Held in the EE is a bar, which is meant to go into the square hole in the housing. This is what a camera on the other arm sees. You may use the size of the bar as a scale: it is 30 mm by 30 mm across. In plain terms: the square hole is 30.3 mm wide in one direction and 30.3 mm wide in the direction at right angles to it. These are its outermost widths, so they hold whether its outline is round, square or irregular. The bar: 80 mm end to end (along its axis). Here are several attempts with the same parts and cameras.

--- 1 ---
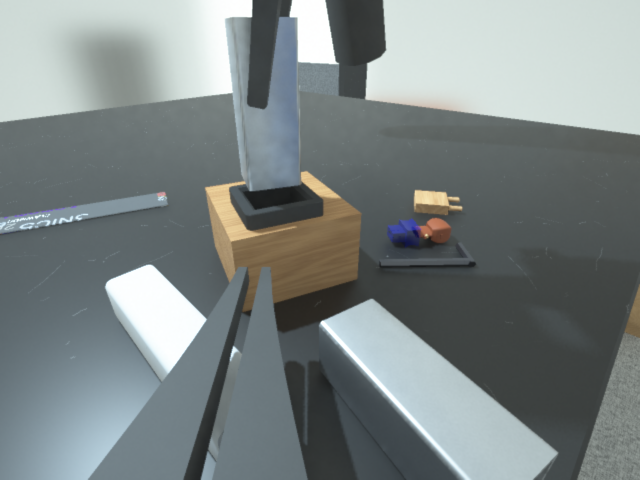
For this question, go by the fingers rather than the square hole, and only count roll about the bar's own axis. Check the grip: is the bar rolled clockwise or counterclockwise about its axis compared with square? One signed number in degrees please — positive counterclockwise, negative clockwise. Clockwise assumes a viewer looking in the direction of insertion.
20.5

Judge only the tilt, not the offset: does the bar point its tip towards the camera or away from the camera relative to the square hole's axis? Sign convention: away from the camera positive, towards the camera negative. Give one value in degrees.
0.6

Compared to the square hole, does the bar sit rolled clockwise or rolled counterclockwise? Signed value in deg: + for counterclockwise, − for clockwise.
-5.4

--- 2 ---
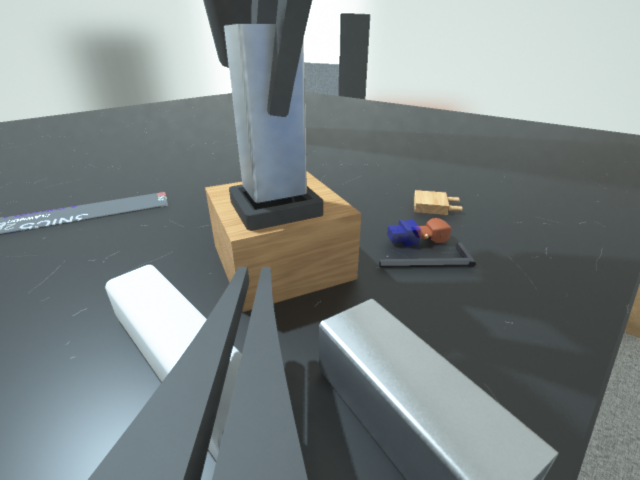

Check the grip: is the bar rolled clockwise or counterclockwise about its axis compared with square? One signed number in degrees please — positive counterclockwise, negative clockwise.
0.0

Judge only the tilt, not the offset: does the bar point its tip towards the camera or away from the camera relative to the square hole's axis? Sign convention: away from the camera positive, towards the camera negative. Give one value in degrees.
0.0

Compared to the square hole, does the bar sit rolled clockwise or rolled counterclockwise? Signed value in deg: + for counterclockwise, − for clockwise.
0.0

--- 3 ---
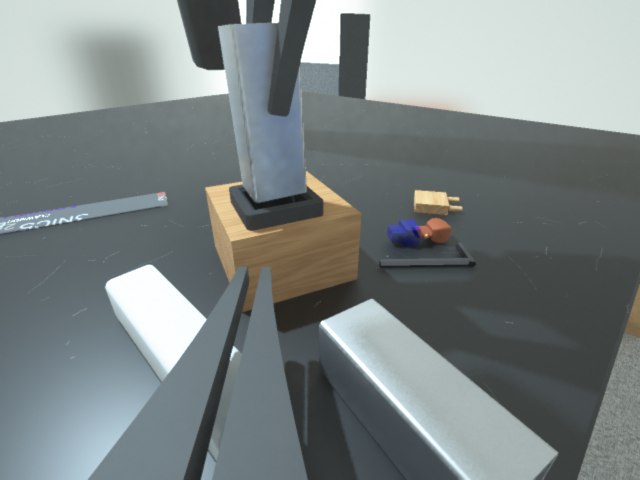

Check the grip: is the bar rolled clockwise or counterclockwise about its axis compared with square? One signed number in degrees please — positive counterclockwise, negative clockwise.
-5.4

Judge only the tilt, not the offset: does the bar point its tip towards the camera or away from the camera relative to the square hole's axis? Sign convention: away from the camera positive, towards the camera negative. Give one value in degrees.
0.5

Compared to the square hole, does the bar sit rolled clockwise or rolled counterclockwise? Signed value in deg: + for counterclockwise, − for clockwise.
-0.2

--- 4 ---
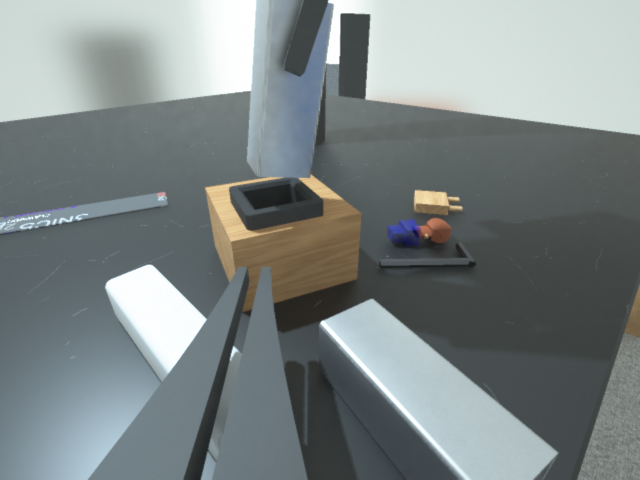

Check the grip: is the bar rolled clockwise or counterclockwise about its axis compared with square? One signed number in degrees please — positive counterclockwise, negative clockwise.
8.3

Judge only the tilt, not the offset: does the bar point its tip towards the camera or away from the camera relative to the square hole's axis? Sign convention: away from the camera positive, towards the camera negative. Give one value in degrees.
-1.8

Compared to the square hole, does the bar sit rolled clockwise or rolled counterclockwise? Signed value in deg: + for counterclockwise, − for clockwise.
-4.1

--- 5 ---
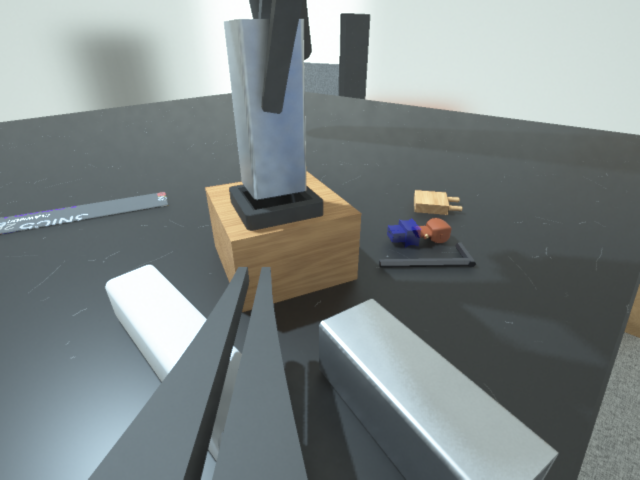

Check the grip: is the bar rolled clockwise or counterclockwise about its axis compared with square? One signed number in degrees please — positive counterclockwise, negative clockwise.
9.3

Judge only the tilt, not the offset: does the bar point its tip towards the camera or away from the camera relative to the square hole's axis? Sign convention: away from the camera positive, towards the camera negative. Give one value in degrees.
0.0

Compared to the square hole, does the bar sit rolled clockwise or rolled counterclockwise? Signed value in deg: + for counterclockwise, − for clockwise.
0.0

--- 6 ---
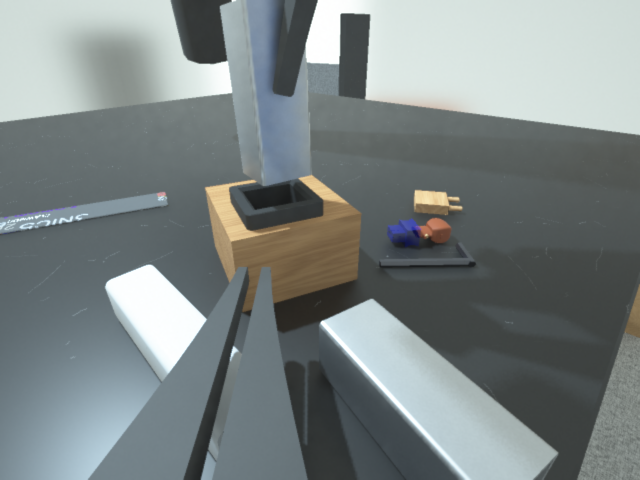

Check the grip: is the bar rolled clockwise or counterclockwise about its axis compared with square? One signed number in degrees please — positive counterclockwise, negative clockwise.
0.0

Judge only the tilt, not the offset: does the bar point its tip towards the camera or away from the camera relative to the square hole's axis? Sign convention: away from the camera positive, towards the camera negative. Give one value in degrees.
-1.7

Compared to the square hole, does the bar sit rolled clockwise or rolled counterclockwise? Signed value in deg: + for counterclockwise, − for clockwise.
7.3

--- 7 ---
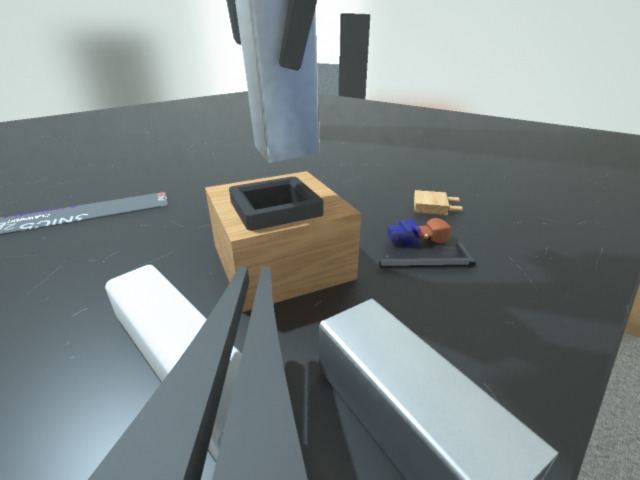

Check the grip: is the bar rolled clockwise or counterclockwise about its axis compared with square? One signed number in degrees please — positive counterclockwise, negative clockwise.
0.0

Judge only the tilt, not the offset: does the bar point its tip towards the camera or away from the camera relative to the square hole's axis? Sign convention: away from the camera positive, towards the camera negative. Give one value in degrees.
4.7

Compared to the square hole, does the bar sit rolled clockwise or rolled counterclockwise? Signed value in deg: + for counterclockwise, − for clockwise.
-2.3

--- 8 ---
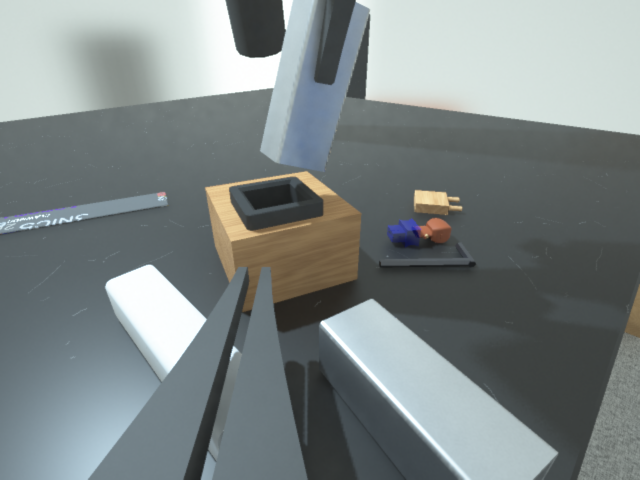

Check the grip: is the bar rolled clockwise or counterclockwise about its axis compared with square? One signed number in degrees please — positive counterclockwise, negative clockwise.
-0.4

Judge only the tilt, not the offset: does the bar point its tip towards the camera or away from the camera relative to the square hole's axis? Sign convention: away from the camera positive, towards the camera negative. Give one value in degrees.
-8.3

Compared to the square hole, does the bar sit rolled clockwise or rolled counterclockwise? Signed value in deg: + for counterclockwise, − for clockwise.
0.0
